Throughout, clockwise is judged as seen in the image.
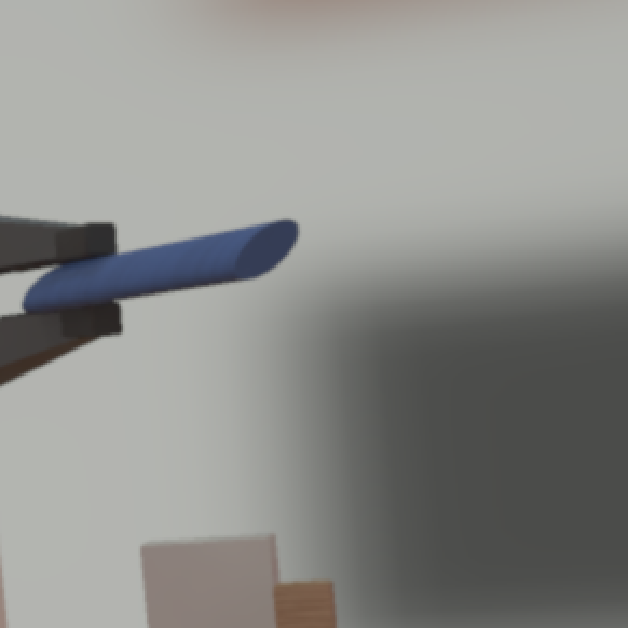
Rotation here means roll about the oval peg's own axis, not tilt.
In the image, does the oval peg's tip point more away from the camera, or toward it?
toward

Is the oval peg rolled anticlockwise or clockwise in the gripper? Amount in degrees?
29° anticlockwise
